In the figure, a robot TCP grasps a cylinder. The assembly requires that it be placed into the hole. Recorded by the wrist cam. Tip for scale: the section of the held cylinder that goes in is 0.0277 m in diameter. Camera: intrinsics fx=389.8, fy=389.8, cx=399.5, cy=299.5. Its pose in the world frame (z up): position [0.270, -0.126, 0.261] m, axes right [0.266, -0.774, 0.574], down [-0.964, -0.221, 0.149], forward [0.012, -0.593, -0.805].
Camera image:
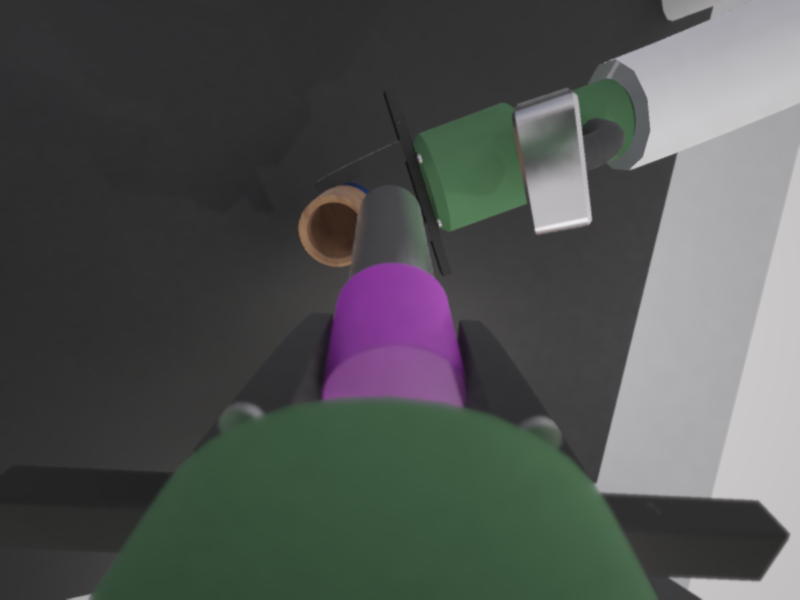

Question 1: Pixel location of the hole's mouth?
(334,232)
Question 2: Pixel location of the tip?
(389,214)
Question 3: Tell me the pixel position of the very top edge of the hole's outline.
(332,203)
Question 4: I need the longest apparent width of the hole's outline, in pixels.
59 px
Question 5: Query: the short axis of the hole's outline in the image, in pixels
55 px
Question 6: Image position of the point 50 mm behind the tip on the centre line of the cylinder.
(391,271)
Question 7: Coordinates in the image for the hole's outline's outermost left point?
(306,232)
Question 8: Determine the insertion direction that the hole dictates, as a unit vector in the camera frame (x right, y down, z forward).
[0.01, -0.40, 0.92]
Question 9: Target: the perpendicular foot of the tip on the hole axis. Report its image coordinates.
(330,238)
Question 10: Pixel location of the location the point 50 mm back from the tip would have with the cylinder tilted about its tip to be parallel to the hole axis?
(384,245)
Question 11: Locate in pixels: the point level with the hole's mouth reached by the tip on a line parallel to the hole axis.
(390,209)
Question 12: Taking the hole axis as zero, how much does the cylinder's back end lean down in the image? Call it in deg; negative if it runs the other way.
+11
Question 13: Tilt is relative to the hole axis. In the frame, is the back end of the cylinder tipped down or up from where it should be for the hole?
down
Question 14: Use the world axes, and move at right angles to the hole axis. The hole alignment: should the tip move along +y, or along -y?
+y
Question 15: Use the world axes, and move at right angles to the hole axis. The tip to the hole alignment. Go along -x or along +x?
-x
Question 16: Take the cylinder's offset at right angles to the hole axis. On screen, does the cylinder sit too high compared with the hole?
Yes
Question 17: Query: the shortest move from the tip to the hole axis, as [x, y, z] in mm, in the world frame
[-16.7, 16.0, -17.9]
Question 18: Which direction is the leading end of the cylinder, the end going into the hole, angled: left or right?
left
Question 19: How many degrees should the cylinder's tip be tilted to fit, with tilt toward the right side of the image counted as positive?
3°
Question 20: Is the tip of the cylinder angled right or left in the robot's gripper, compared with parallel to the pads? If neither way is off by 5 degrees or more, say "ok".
ok
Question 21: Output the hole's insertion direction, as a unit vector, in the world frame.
[0.40, -0.46, -0.79]
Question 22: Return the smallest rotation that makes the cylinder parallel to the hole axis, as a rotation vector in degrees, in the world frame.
[-5, 7, -7]
